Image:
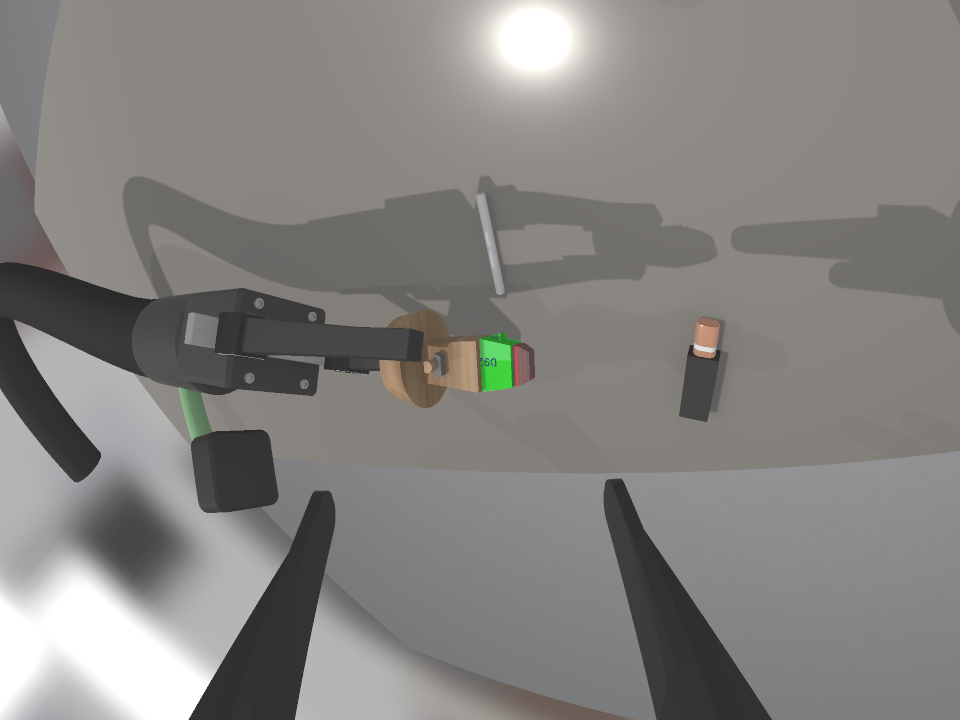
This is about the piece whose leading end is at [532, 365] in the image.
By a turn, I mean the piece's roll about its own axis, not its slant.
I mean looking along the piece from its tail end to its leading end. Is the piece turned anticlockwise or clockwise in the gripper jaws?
Clockwise

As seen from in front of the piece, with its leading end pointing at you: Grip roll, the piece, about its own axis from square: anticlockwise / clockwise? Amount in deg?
Anticlockwise, 18°

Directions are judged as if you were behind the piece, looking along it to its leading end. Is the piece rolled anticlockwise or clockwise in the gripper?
Clockwise
